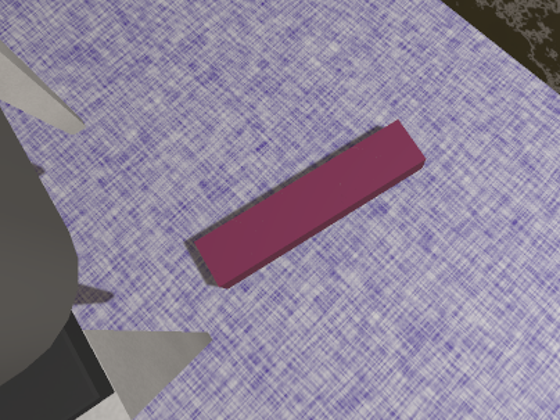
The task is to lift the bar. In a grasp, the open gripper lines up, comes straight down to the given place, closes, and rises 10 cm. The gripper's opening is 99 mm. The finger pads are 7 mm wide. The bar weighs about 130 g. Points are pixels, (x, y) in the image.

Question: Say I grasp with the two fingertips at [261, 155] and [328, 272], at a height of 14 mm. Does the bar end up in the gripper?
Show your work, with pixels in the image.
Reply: Way in: clear.
The fingers overlap it by 9 mm from their tips.
Width at the pads: 35 mm
Once gripped, the pads press on it head-on.
Weight: about 130 g
Center of mass: [313, 203], 15 mm horizontally from the middle of where it's gripped
The pads can hold that.
Answer: Yes
